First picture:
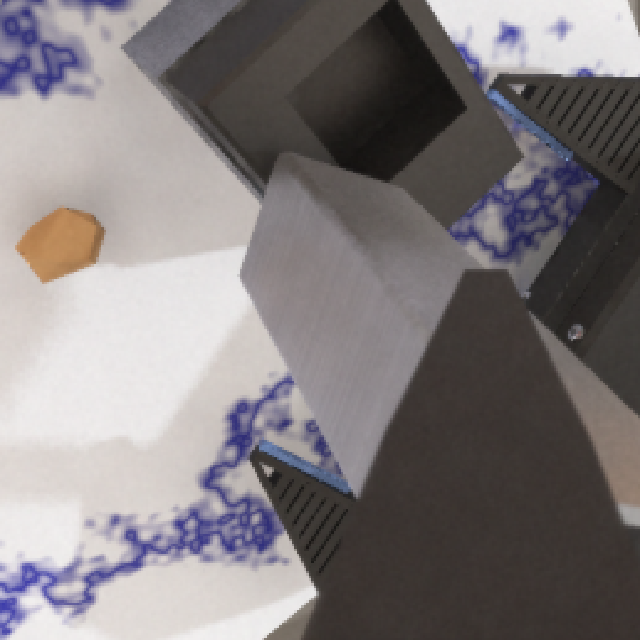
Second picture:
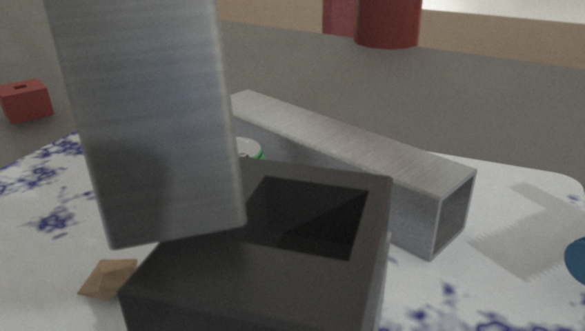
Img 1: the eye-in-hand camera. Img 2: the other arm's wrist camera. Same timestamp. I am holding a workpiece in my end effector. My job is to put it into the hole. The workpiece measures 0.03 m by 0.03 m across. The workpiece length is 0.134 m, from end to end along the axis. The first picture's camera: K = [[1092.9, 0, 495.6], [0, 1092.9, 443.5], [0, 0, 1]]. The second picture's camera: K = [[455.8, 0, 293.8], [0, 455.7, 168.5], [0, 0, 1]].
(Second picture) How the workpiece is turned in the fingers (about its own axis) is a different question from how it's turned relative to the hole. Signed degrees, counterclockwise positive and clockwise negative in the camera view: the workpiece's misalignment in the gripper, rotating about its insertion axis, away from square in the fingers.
-24.2°
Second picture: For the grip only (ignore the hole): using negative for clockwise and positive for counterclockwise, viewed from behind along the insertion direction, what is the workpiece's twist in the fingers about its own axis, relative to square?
-24.2°
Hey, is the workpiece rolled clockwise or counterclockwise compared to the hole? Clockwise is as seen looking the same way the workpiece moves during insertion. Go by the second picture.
Counterclockwise
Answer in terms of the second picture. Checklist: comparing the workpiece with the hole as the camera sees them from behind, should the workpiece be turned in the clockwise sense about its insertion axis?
Yes
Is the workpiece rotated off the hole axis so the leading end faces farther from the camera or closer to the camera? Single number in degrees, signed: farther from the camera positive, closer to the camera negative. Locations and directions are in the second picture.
-8.0
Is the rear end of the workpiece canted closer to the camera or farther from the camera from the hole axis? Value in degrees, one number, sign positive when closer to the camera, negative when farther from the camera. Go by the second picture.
-8.0
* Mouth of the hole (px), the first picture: [380, 102]
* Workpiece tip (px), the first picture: [324, 235]
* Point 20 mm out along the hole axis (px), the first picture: [424, 129]
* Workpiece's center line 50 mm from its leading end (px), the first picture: [395, 330]
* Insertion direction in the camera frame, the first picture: [-0.51, -0.48, 0.71]
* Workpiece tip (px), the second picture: [178, 208]
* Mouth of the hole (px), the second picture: [300, 212]
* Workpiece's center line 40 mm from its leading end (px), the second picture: [146, 41]
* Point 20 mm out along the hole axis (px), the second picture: [300, 142]
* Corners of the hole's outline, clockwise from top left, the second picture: [264, 175], [369, 190], [348, 261], [221, 238]
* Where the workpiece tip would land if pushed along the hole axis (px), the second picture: [180, 221]
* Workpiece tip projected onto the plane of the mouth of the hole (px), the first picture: [317, 229]
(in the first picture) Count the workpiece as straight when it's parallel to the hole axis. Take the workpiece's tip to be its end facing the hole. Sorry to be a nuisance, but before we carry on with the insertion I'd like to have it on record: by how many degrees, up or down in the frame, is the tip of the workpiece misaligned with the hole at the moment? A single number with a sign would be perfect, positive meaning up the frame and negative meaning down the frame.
-1.9°
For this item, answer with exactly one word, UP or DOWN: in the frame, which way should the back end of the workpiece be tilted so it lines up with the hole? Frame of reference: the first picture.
DOWN
